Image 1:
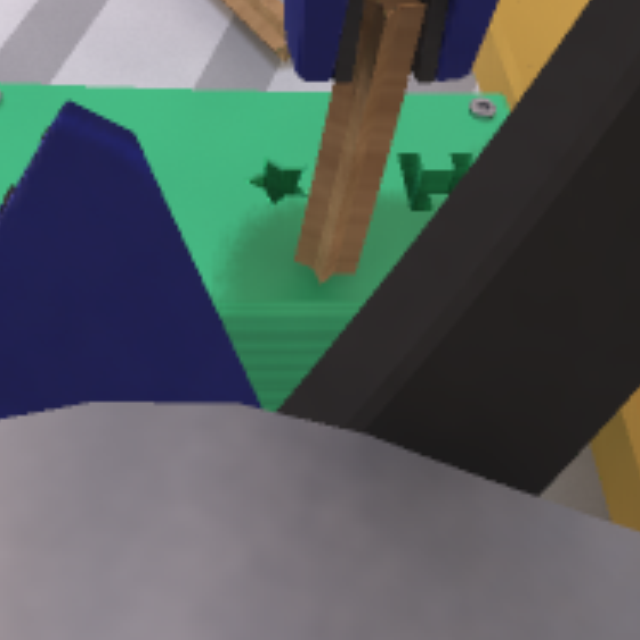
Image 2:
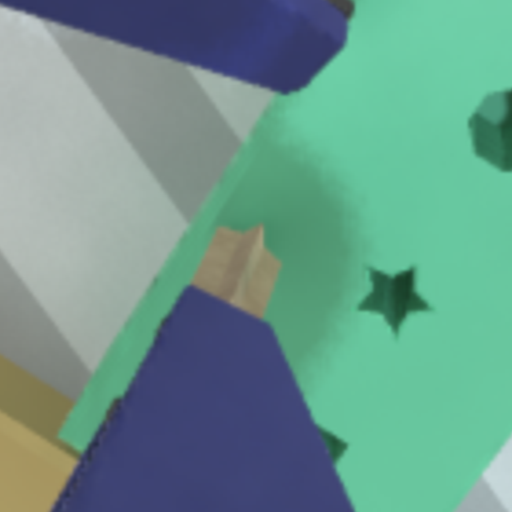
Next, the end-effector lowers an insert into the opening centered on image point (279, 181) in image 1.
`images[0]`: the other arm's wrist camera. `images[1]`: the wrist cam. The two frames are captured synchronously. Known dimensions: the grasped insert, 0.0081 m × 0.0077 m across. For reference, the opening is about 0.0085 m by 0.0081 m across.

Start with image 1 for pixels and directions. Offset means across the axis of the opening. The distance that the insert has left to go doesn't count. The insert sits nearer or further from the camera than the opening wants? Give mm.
Nearer, 15.0 mm.

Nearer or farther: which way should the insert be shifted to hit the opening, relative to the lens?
Farther

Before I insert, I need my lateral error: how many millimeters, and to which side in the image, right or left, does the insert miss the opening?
8.3 mm, right

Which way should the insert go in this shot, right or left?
It should go left.
